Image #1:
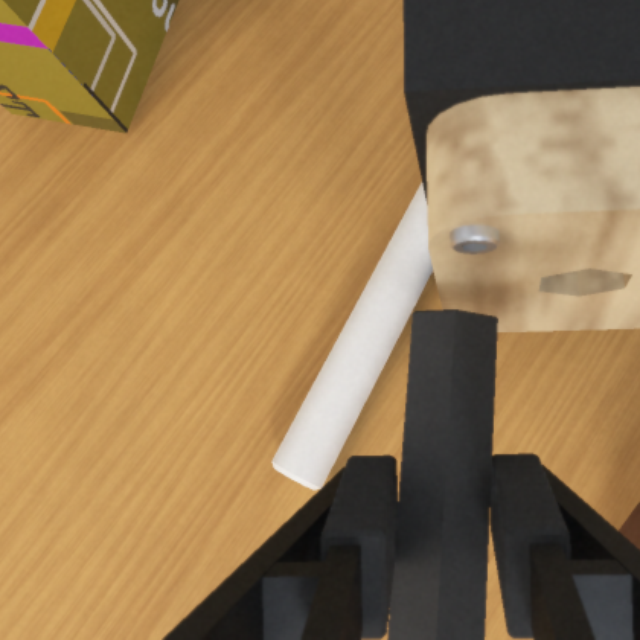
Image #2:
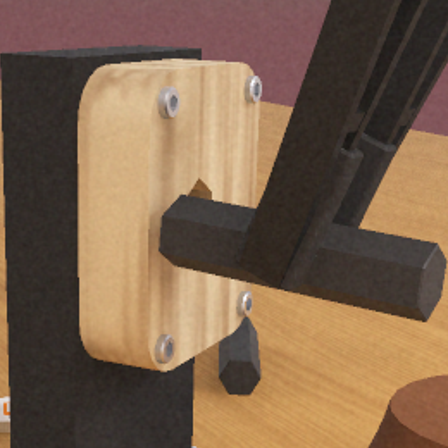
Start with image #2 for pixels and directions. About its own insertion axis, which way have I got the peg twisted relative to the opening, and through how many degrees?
Clockwise, through 3 degrees.

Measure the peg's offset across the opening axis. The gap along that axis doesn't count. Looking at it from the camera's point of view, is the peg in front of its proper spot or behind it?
front

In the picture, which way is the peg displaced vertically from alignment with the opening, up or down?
Down

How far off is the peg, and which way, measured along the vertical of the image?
3.5 mm toward the bottom

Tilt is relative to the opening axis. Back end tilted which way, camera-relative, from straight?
Toward the camera.

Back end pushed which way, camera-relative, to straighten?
Away from the camera.

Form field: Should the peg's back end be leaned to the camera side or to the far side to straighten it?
The back end should be leaned 4° to the far side.

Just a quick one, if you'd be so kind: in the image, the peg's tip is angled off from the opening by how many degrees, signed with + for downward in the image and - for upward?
-4°

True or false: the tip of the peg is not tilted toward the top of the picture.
False
